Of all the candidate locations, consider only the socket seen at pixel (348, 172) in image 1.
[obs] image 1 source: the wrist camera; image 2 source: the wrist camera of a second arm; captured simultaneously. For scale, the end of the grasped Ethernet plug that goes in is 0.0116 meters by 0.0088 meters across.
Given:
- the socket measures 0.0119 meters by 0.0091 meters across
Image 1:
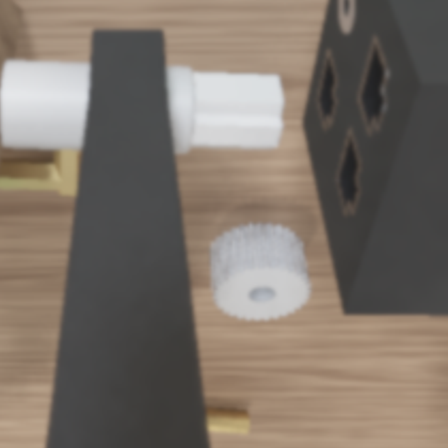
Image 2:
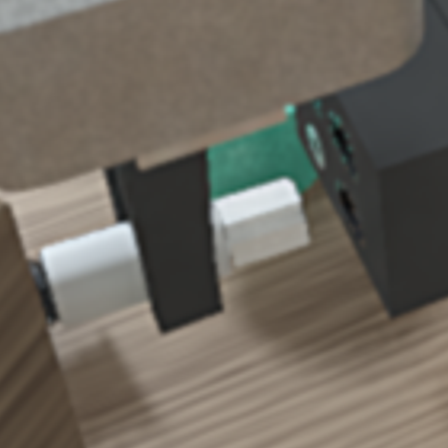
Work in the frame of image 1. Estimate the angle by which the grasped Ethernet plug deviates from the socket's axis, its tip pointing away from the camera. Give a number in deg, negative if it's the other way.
1
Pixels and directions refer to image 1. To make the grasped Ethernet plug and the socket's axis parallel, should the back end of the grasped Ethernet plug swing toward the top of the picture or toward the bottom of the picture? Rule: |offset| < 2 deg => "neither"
neither
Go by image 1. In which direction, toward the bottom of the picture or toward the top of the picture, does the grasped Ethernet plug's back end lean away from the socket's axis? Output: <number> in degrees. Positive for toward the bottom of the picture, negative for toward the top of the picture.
-1
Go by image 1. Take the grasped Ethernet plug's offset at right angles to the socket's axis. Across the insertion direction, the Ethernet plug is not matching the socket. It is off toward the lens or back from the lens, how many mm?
Back from the lens, 8.6 mm.
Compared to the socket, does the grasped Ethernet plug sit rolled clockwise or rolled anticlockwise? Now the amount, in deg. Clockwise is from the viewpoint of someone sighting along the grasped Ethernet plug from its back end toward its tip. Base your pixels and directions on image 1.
0 deg
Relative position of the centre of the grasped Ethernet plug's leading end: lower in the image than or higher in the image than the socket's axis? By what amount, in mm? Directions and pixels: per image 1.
Higher, 9.8 mm
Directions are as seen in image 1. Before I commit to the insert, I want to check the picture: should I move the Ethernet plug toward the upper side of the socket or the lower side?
Move it toward the lower side in the picture.
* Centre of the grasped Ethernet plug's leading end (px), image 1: (276, 113)
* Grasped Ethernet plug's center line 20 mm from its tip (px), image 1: (161, 109)
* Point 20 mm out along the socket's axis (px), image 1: (225, 171)
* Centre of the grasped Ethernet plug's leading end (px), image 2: (299, 210)
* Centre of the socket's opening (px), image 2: (343, 147)
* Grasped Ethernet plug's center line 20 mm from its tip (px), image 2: (196, 243)
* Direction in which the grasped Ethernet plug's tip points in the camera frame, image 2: [0.91, -0.26, 0.33]
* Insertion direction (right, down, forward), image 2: [0.89, -0.28, 0.35]
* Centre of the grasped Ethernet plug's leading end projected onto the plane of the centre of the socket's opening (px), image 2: (348, 193)
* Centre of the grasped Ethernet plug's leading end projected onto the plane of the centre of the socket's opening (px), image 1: (333, 113)
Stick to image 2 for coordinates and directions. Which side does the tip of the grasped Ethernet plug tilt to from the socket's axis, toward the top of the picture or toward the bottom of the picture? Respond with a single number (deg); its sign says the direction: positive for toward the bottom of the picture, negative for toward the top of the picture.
2
